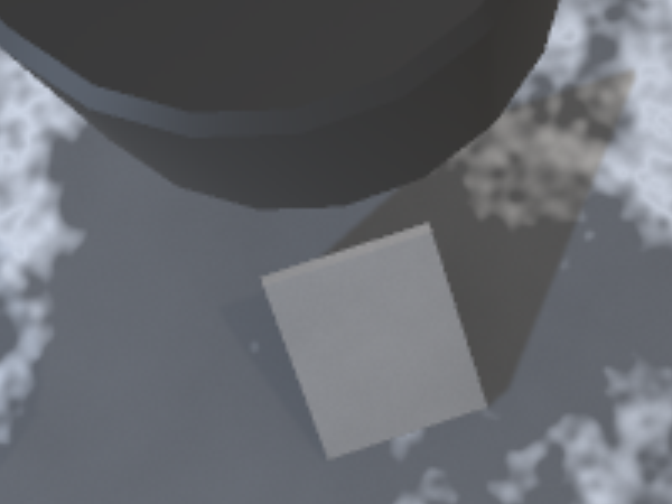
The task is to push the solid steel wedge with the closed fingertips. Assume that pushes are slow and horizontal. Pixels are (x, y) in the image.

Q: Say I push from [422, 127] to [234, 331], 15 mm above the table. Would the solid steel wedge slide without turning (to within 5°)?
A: No.
